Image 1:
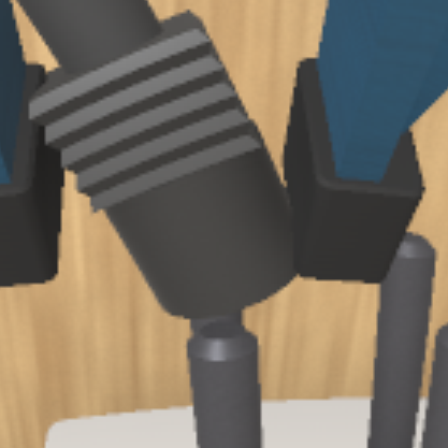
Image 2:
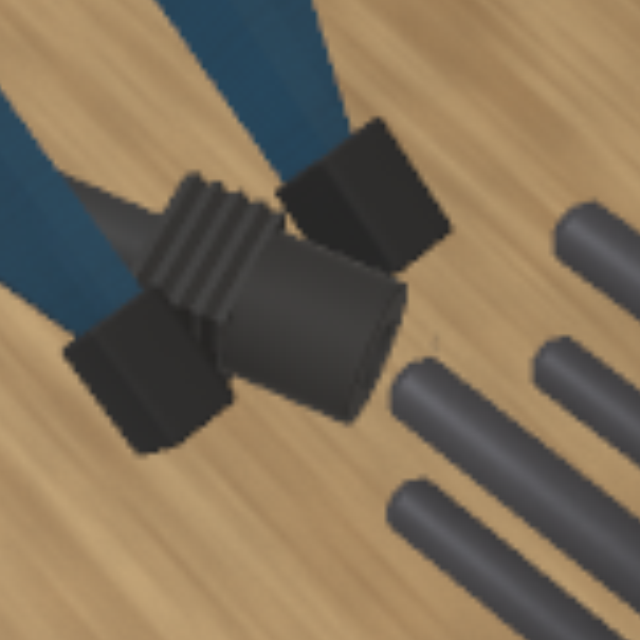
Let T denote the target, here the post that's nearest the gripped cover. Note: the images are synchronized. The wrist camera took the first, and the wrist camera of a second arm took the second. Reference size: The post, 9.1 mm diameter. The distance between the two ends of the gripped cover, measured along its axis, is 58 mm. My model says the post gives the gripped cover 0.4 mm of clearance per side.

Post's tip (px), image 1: [221, 330]
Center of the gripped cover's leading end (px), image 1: [232, 273]
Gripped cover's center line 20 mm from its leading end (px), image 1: [163, 138]
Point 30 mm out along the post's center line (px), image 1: [199, 98]
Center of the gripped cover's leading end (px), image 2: [378, 355]
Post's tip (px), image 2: [403, 378]
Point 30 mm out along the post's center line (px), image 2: [234, 244]
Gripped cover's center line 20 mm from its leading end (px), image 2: [240, 296]
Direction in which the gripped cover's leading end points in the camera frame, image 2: [0.91, 0.41, -0.08]
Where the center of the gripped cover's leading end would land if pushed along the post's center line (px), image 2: [413, 383]
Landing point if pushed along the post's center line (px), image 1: [235, 315]

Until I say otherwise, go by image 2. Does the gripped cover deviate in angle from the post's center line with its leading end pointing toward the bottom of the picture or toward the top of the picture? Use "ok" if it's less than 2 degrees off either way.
Up

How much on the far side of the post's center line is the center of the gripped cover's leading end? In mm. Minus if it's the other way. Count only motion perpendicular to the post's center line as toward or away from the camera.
+4.5

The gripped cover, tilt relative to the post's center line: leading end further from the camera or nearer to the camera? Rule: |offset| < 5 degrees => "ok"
Further

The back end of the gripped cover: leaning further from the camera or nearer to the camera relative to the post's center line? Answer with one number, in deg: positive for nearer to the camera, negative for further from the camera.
+12.1
